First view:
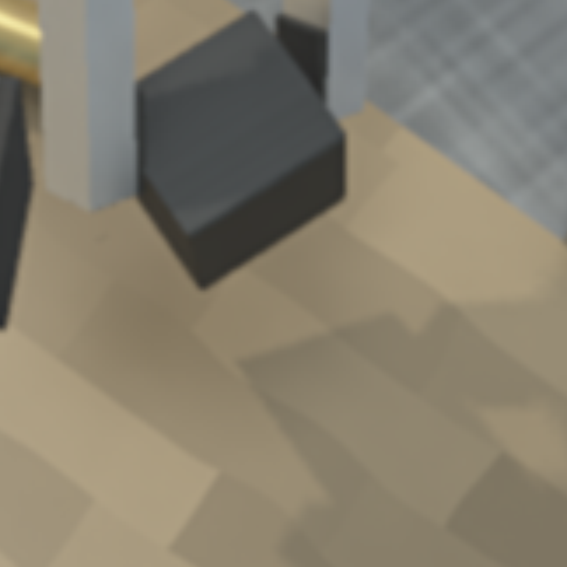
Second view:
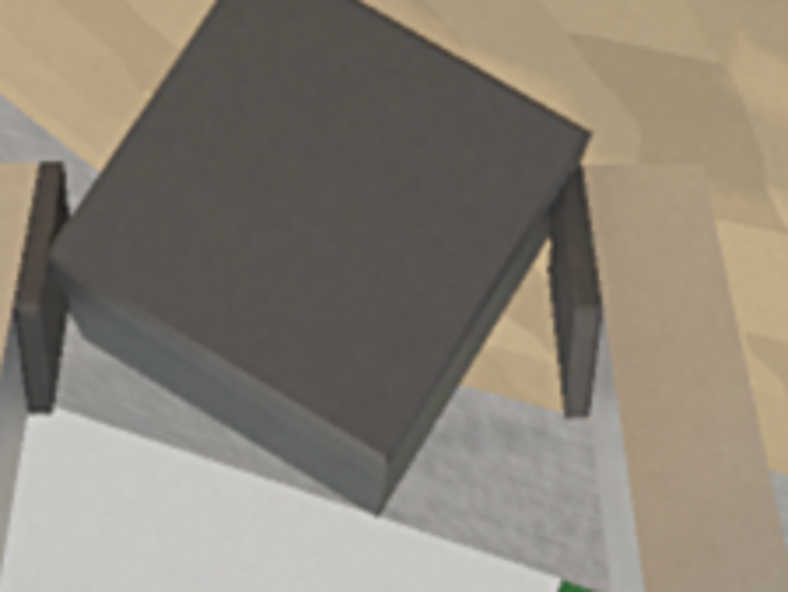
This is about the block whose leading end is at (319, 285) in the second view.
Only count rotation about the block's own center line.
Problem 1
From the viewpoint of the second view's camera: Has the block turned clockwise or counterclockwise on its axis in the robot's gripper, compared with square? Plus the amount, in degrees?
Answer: Clockwise, 31.2°
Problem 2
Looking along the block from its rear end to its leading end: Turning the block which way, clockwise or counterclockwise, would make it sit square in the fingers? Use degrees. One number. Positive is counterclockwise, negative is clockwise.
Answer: +31.2
